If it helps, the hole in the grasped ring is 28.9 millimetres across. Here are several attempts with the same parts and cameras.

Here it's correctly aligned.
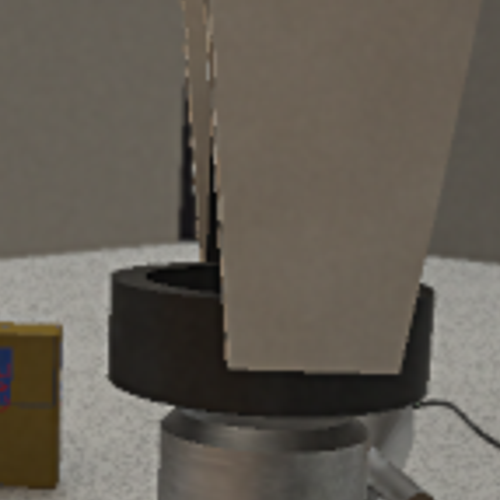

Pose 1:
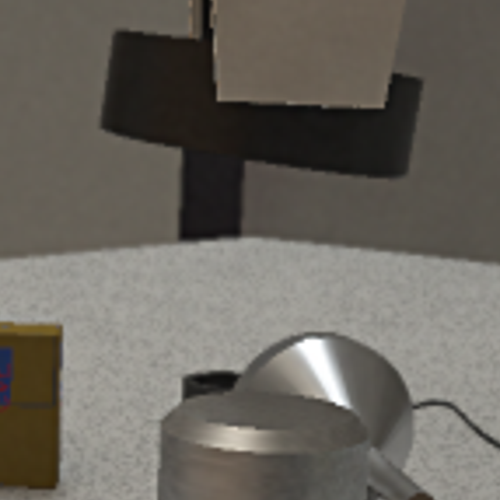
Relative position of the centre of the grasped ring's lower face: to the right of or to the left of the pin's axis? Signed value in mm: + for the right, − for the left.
-3.0
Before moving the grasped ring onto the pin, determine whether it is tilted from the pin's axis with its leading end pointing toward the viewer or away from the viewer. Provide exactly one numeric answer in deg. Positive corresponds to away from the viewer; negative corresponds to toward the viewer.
2
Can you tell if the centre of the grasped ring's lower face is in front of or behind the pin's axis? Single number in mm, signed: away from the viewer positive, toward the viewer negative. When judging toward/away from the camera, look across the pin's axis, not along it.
7.8
